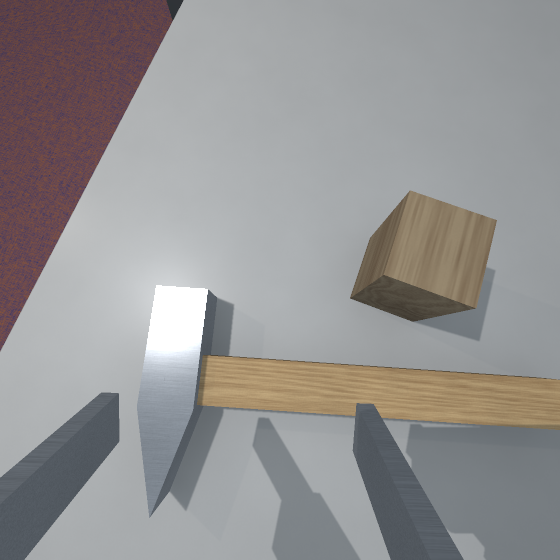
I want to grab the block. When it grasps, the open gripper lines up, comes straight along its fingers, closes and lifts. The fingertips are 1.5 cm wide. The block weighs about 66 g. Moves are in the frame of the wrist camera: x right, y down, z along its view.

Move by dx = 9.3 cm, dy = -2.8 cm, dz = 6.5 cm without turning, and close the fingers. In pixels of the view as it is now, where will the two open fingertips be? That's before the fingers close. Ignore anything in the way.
[372, 303] and [507, 309]

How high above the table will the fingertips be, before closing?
3.8 cm

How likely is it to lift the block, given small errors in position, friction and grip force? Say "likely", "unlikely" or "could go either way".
unlikely

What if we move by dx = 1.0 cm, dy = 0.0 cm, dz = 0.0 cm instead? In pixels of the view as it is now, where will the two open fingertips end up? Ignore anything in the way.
[154, 416] and [388, 426]

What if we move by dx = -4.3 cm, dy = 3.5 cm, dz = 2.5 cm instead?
[36, 482] and [221, 490]
